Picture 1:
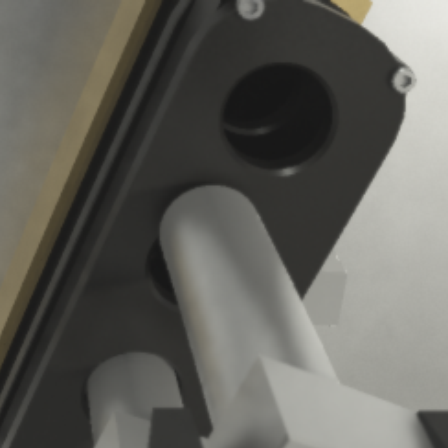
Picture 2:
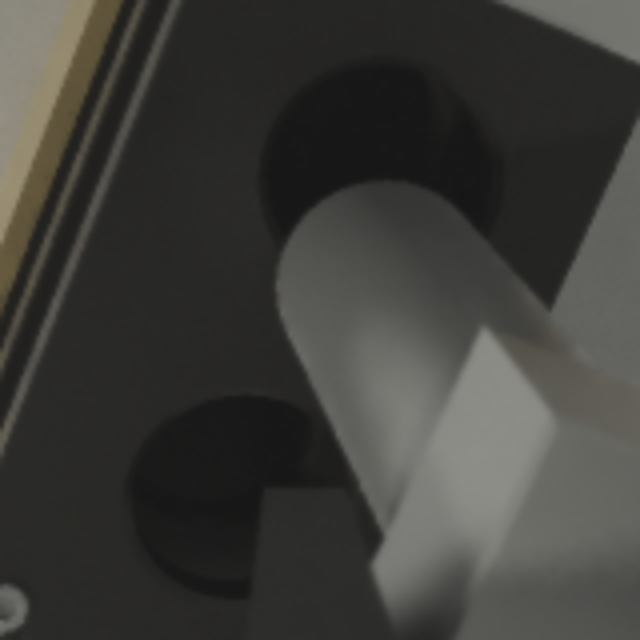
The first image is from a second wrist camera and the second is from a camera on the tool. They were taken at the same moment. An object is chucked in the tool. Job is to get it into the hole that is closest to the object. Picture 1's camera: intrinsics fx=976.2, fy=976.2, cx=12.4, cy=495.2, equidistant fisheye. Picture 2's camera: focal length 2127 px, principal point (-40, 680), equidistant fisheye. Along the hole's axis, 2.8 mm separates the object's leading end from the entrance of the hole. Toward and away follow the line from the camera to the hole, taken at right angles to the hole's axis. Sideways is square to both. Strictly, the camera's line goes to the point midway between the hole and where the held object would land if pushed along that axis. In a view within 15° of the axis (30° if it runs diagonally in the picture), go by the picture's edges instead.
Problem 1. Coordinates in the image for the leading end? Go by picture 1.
(210, 231)

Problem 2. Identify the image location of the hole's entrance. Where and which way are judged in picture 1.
(202, 266)

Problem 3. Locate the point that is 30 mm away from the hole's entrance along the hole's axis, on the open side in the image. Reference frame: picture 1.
(230, 348)

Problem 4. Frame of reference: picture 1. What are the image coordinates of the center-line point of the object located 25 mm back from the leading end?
(235, 296)

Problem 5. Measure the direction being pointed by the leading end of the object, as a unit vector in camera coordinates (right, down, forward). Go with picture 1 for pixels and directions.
[-0.01, -0.67, 0.74]

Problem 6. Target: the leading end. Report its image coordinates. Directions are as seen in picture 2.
(382, 285)

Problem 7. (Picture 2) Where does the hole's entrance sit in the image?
(383, 180)

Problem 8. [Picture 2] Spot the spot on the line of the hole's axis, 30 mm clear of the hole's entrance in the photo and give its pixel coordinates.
(454, 265)

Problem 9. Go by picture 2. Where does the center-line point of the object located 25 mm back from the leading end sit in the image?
(438, 368)

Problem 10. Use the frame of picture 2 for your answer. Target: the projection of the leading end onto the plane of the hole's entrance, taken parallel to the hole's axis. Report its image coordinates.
(376, 276)

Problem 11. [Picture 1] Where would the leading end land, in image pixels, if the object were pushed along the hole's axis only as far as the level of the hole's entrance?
(207, 225)

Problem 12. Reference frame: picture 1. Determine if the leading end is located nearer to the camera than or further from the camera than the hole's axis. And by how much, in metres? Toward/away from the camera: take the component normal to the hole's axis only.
0.0085 m nearer

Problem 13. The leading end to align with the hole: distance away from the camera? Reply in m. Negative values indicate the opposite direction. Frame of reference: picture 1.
0.0085

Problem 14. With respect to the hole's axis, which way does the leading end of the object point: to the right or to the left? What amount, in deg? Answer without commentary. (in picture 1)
0 degrees

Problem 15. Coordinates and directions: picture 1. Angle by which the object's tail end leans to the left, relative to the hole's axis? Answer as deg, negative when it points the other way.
0
